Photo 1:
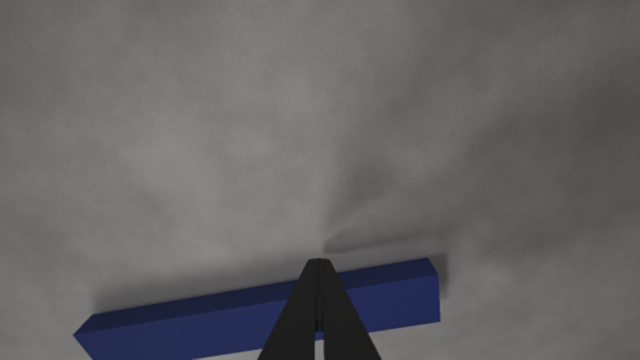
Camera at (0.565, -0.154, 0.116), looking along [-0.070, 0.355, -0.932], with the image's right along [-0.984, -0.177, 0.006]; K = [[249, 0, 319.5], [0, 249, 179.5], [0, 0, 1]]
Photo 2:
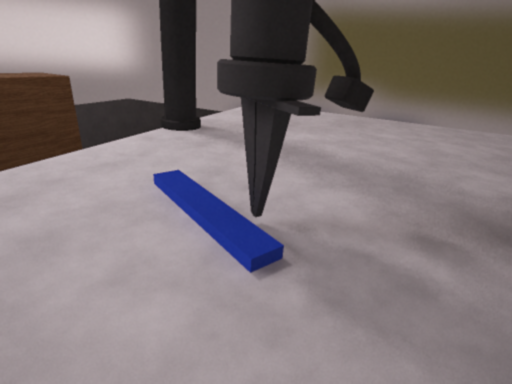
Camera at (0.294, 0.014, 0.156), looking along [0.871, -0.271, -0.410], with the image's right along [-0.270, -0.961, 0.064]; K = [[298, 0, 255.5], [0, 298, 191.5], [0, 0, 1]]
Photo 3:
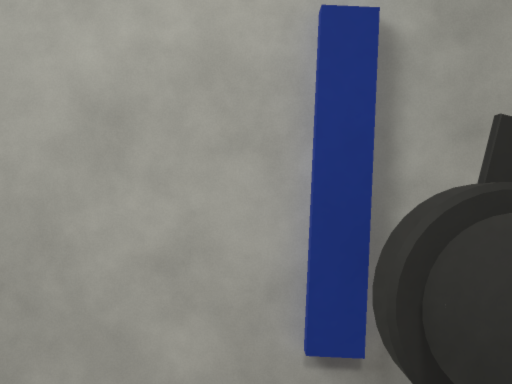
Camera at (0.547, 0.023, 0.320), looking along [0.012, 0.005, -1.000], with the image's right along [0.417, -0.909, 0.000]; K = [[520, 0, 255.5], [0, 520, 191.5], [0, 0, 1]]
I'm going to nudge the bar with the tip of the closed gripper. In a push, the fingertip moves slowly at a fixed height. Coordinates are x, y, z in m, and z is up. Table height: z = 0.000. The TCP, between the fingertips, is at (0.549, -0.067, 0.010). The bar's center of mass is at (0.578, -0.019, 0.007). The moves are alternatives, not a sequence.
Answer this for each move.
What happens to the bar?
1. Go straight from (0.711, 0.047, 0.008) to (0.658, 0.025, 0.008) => It slides along with almost no turn.
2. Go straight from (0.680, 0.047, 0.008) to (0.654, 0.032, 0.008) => It slides along with almost no turn.
